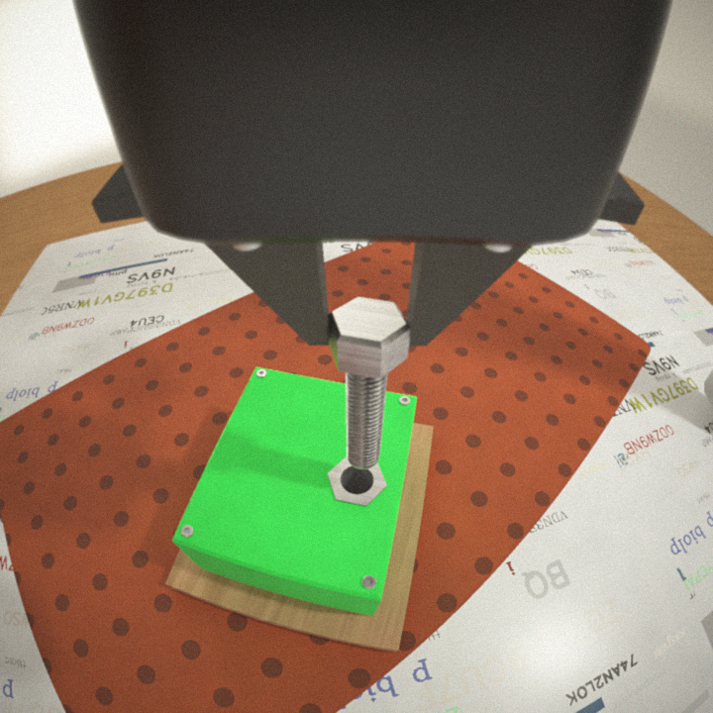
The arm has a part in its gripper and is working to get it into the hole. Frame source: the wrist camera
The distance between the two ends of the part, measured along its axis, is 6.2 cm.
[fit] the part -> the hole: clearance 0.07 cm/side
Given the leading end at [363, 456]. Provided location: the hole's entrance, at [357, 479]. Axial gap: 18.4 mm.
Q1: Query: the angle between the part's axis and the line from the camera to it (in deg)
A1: 33°
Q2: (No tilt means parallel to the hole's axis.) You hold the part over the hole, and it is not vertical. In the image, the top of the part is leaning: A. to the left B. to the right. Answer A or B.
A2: A
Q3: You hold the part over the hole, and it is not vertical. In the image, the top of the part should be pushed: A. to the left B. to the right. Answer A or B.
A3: B
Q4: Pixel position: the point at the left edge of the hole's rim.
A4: [340, 478]
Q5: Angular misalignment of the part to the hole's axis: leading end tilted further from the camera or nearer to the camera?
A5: Nearer
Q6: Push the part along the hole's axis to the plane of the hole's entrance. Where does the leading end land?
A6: [361, 480]
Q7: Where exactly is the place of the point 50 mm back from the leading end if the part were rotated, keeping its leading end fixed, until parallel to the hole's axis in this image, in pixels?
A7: [372, 358]
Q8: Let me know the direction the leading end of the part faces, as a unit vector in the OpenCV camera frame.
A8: [-0.01, 0.74, 0.68]
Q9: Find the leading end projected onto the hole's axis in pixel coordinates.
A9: [358, 455]
